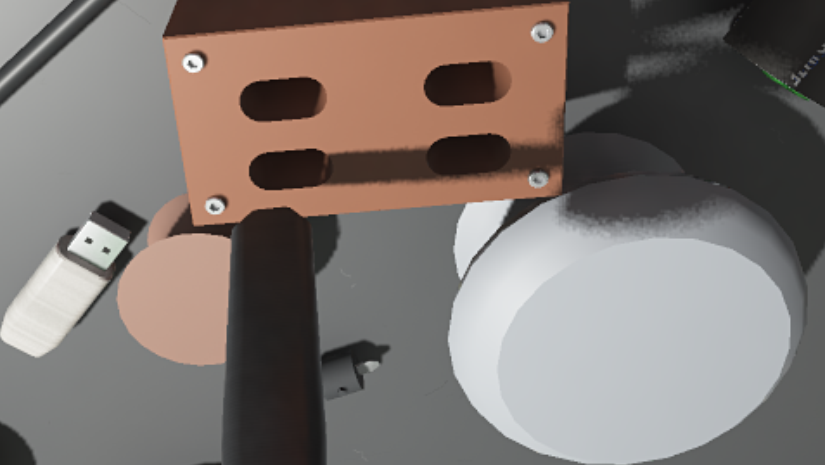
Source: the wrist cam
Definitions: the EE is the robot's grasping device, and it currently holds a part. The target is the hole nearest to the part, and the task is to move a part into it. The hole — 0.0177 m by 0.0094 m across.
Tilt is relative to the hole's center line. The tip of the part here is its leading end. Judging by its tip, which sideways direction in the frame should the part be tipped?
Right
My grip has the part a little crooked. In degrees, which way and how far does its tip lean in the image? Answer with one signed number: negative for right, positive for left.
1.9°
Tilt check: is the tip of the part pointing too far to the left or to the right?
left
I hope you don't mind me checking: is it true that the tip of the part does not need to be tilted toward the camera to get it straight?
Yes
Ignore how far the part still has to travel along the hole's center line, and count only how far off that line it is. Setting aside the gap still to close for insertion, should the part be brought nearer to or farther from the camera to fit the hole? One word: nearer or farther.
nearer
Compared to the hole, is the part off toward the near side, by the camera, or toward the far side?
Toward the far side, 2.7 mm.
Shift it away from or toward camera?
Toward
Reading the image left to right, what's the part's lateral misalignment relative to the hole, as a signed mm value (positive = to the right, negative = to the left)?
-3.7 mm
